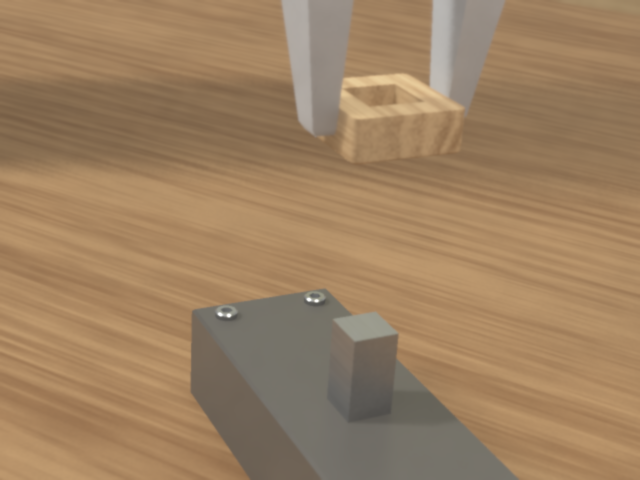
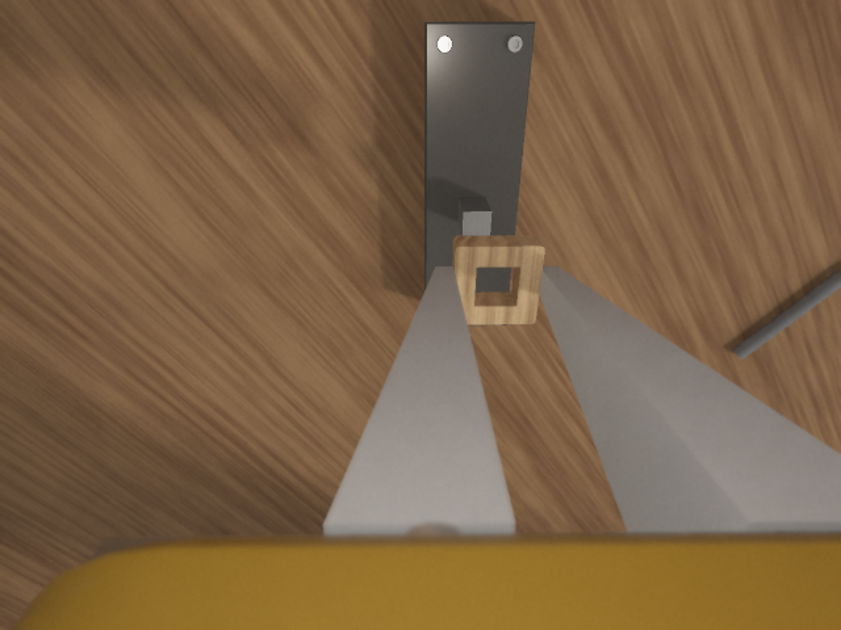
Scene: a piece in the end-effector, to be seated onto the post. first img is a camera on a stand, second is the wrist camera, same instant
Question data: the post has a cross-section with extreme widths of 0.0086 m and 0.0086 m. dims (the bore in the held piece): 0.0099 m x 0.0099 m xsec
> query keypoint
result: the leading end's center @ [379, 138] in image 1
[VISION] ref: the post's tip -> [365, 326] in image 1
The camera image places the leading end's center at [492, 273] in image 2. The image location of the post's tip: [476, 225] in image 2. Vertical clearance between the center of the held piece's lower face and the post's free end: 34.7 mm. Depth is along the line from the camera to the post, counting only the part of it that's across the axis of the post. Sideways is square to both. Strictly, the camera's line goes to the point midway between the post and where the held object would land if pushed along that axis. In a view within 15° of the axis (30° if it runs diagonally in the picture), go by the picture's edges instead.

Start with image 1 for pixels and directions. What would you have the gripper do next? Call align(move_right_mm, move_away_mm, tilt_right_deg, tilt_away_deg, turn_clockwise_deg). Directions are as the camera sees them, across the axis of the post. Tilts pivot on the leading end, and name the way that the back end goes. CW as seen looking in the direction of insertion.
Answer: align(0.4, -0.4, 0, 0, 0)
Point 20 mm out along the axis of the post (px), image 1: [374, 221]
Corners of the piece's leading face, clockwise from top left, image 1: [299, 124], [402, 114], [462, 153], [352, 165]
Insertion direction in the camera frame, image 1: [-0.06, 0.91, 0.41]
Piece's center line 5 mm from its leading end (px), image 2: [495, 282]
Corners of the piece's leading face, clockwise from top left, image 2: [453, 235], [538, 234], [529, 309], [450, 310]
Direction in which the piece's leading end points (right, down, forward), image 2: [-0.01, -0.48, 0.88]
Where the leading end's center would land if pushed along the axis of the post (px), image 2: [477, 227]
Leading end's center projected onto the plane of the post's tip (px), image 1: [363, 325]
